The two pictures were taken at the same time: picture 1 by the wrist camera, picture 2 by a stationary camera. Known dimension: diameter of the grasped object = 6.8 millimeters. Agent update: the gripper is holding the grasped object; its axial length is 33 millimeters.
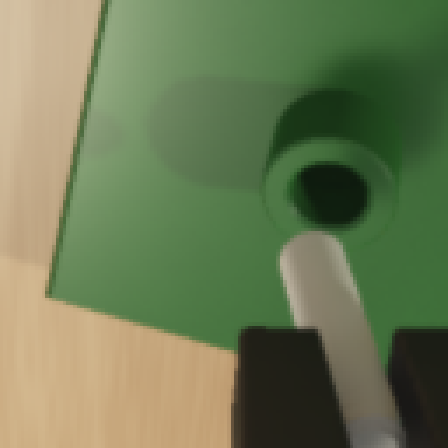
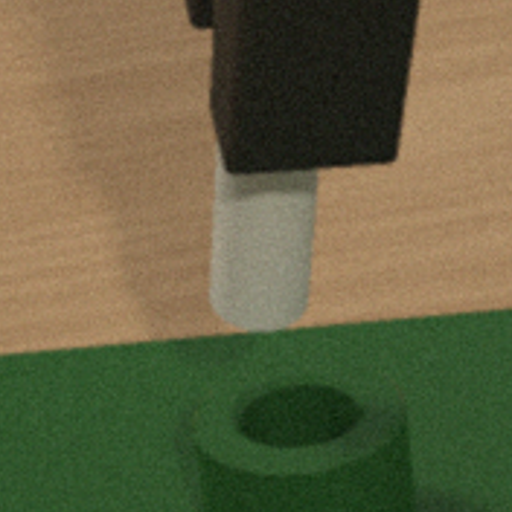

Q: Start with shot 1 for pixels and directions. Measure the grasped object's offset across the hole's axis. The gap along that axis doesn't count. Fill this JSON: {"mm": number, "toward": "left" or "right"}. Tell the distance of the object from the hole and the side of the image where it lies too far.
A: {"mm": 1, "toward": "left"}
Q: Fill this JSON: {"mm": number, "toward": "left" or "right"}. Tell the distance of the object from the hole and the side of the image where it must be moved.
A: {"mm": 1, "toward": "right"}
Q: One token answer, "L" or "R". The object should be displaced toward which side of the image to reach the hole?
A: R
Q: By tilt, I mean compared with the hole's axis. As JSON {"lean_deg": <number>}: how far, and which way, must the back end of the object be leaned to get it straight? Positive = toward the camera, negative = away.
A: {"lean_deg": -7}
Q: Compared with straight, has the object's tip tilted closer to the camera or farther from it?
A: Farther from the camera.
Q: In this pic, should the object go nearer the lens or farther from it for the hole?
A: Nearer
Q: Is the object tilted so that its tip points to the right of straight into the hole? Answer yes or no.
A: no
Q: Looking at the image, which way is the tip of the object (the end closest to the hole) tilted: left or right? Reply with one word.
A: left
